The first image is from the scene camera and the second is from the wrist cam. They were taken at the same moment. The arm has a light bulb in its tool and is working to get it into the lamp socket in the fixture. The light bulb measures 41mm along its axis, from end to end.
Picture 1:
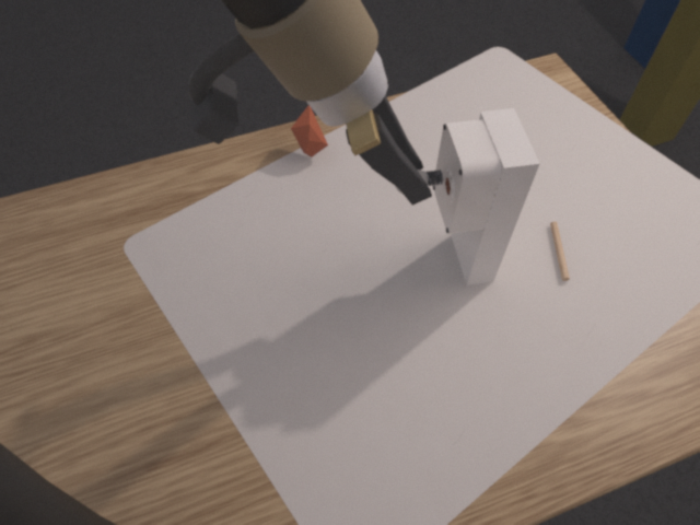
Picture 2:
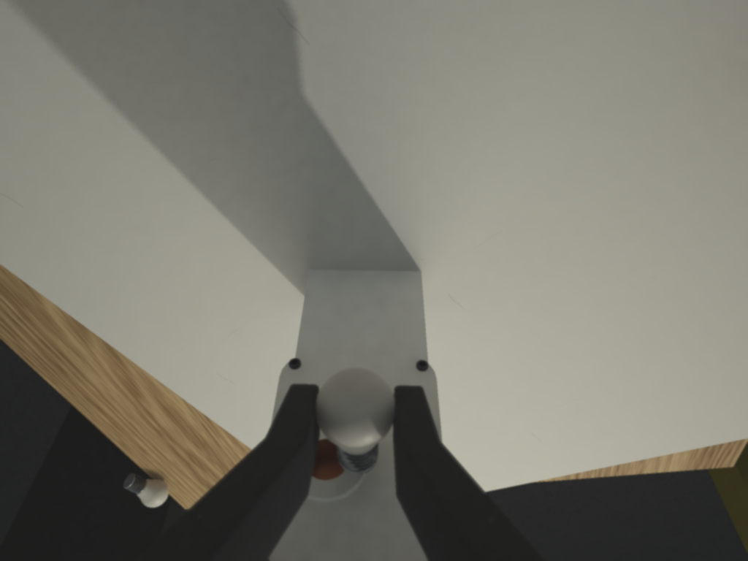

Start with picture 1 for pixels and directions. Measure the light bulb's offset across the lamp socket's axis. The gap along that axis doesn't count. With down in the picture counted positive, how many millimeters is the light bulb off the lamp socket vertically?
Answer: -8.5 mm
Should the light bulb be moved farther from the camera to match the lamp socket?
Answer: No
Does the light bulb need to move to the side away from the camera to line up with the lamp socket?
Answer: No
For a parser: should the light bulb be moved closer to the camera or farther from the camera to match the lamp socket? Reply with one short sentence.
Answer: It should be moved closer to the camera.
